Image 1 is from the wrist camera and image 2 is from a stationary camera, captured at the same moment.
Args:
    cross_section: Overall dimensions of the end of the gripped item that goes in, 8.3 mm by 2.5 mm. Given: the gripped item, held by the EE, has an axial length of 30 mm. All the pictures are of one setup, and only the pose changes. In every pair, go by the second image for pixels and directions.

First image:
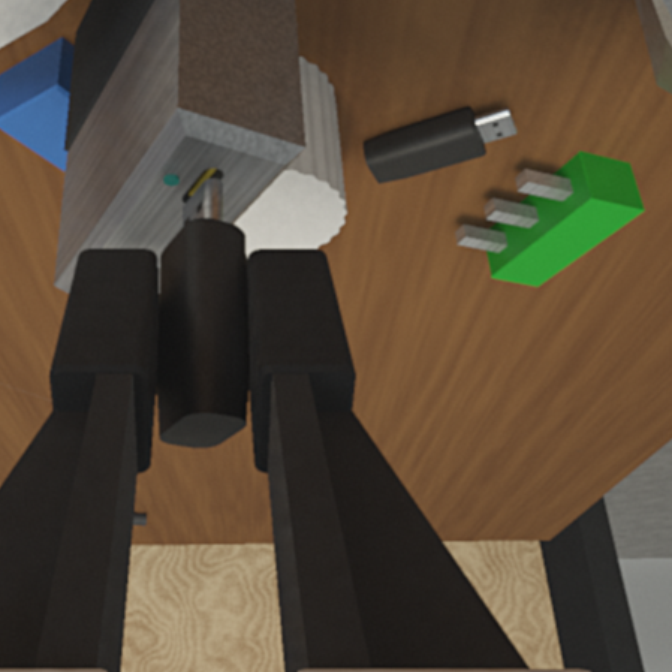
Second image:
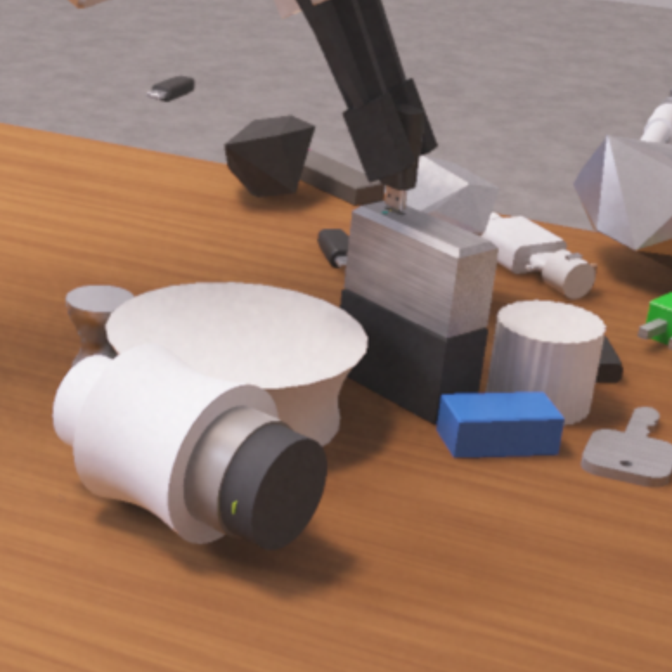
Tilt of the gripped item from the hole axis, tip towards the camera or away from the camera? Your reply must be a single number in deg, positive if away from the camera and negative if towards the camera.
0.0

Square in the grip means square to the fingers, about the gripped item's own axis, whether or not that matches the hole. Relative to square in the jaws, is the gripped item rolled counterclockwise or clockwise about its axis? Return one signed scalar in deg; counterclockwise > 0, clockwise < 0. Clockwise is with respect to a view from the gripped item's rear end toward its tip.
-25.7

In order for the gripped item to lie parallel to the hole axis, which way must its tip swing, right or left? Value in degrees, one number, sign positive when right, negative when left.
-0.2

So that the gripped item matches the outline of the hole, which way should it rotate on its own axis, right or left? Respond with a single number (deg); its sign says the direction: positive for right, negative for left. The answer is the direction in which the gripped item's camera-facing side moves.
0.0

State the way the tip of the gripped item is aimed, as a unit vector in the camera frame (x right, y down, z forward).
[-0.03, 0.86, 0.51]

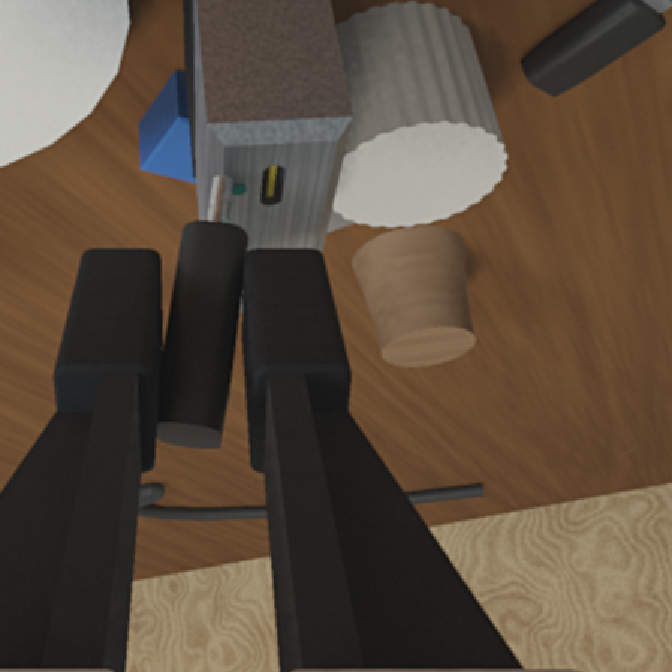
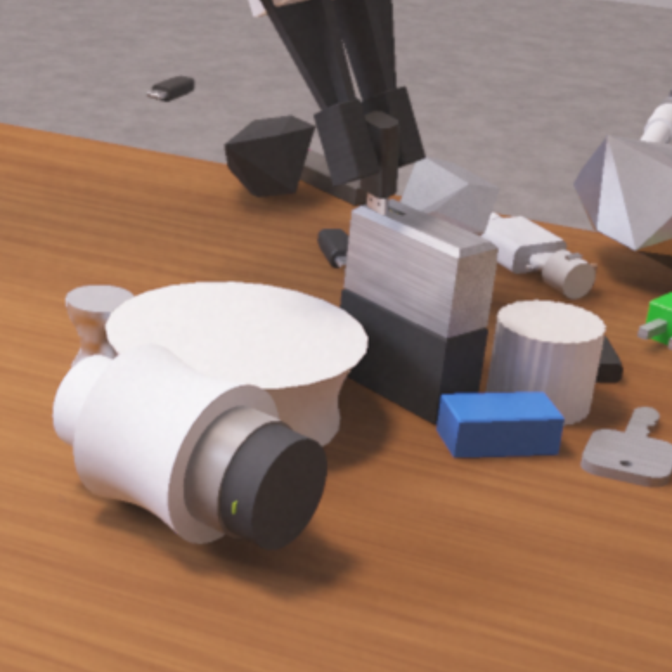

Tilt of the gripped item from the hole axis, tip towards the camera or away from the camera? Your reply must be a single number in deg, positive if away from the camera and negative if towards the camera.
12.2

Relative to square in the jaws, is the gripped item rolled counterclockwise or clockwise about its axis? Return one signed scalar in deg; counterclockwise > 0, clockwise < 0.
0.2

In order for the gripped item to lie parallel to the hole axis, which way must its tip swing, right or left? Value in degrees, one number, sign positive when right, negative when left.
-3.9

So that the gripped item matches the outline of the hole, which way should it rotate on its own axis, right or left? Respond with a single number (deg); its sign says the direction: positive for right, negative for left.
0.0

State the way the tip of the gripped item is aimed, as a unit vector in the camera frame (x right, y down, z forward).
[0.07, 0.74, 0.67]

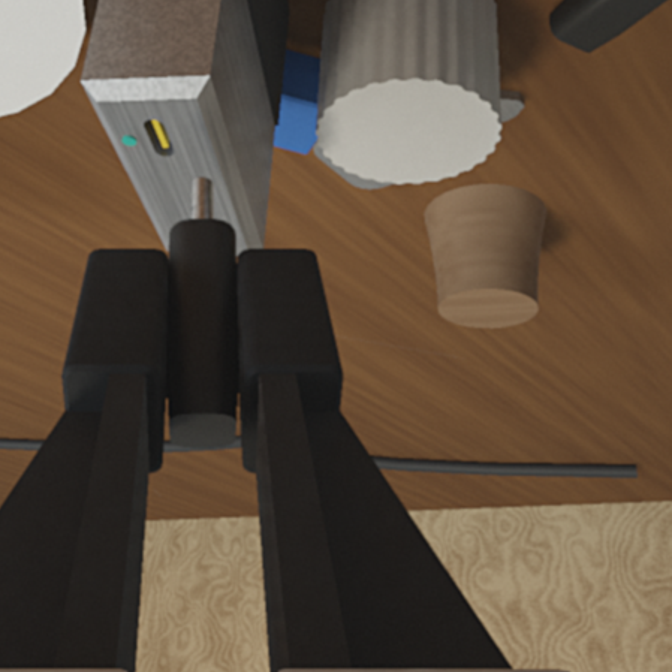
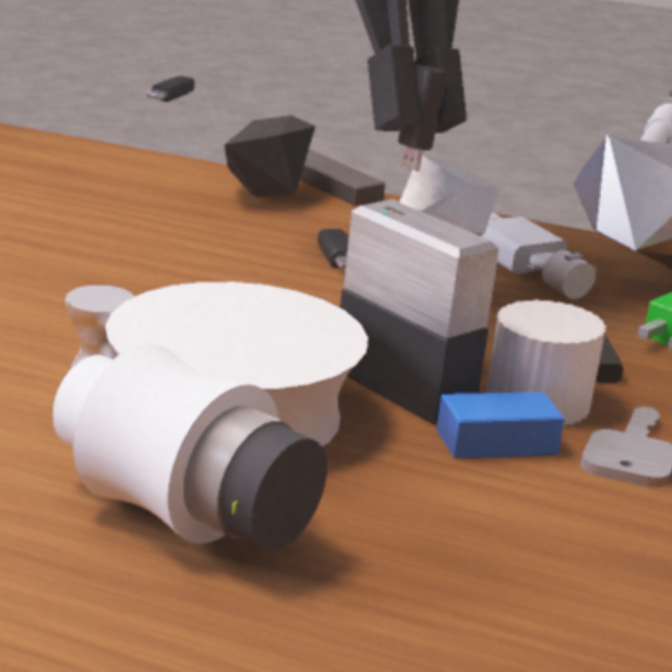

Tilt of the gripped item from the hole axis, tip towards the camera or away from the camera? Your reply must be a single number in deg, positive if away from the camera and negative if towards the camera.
-7.0

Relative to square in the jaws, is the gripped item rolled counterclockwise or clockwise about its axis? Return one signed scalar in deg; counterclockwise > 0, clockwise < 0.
0.0

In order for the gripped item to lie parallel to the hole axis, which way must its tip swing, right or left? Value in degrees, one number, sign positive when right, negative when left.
3.4

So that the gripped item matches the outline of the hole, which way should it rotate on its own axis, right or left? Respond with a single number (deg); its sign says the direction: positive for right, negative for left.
11.5

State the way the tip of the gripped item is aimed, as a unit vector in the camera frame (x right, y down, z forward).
[-0.11, 0.91, 0.41]

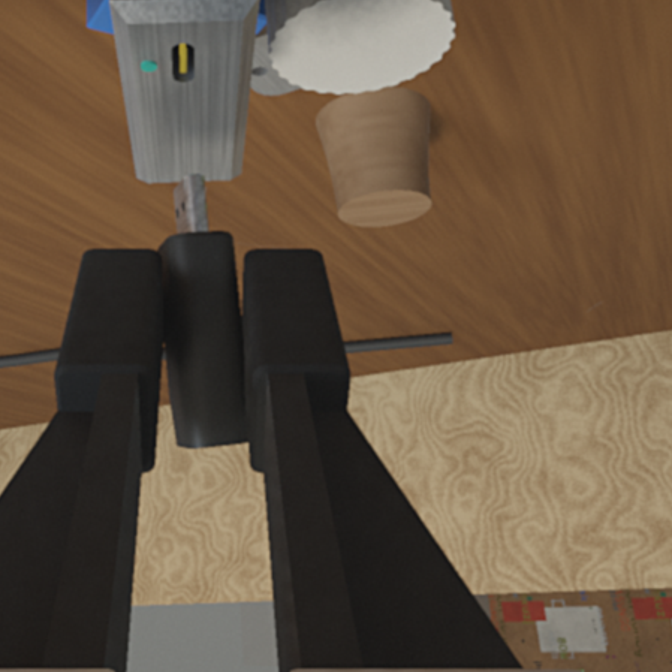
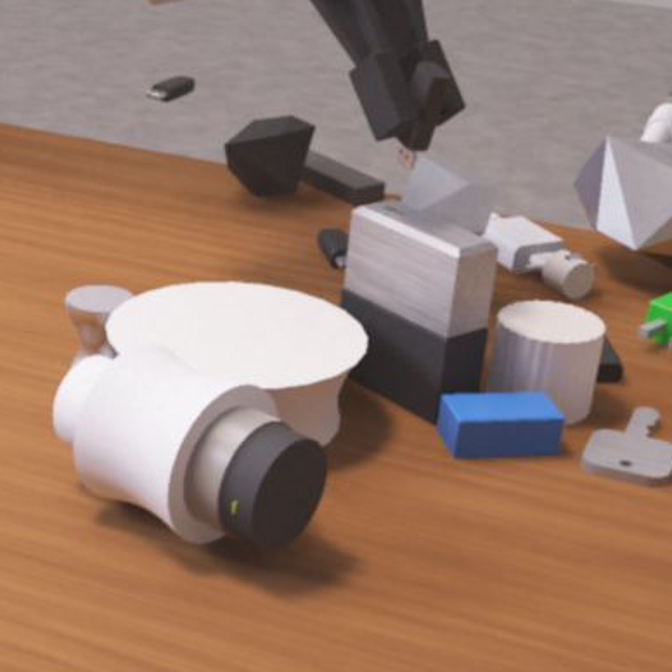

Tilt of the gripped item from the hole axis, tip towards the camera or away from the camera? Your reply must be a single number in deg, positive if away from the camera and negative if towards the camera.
6.2

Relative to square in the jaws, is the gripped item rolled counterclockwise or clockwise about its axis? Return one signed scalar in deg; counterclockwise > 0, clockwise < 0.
-12.5

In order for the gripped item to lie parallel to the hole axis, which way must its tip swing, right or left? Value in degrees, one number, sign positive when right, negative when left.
10.2

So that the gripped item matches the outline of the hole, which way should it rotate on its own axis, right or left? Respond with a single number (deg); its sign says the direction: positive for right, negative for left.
11.5

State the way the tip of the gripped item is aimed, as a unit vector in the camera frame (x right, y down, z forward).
[-0.19, 0.77, 0.61]

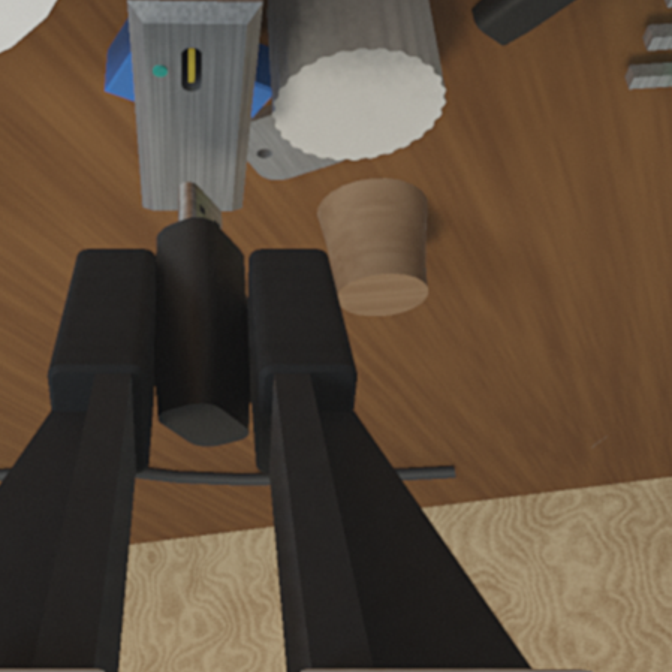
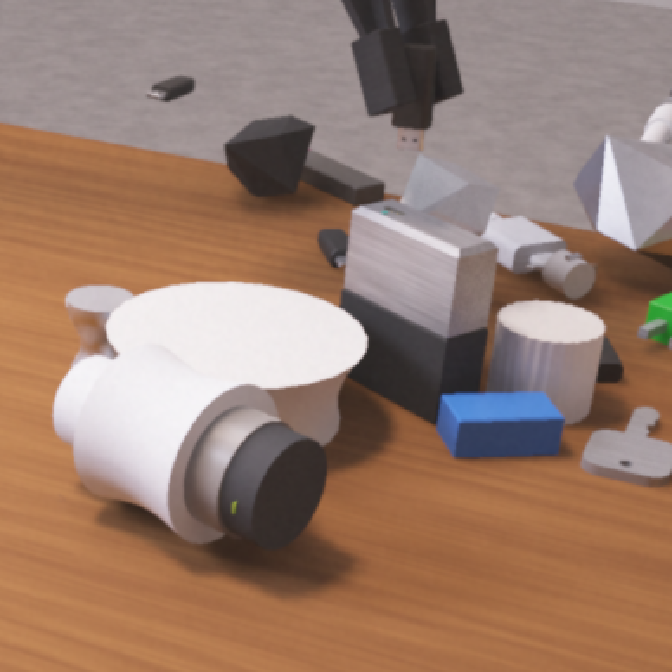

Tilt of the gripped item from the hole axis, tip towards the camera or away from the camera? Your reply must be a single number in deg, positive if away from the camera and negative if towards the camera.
-3.6

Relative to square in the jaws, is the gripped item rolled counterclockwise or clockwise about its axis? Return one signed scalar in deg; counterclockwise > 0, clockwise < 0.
29.9

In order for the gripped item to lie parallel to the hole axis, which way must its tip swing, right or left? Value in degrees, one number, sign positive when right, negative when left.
-2.6

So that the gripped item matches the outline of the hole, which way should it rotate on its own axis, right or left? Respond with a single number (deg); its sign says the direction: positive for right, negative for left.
-30.9

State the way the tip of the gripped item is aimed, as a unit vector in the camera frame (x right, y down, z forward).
[0.00, 0.89, 0.45]
